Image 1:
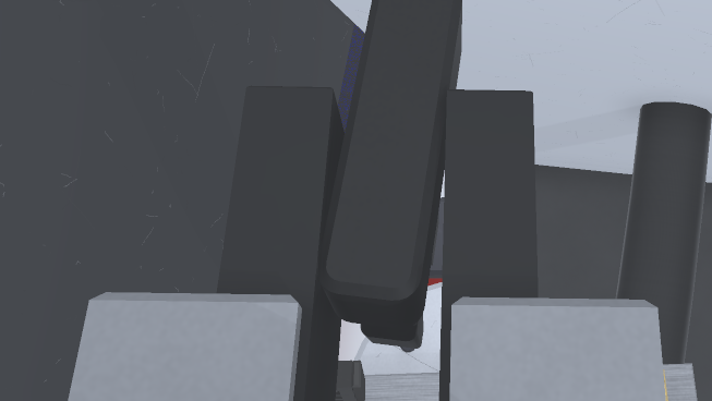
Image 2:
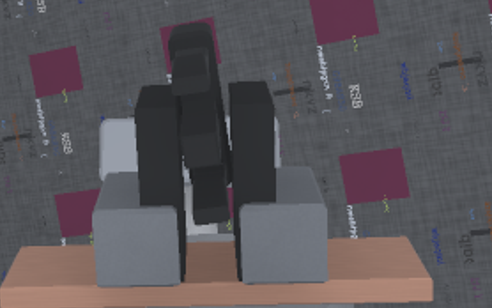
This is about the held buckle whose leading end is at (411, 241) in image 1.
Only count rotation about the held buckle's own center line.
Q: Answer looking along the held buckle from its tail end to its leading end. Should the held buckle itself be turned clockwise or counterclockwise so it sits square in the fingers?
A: counterclockwise

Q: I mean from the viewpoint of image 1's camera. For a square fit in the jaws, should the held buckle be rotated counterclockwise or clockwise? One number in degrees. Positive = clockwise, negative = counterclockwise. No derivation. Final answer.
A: -6
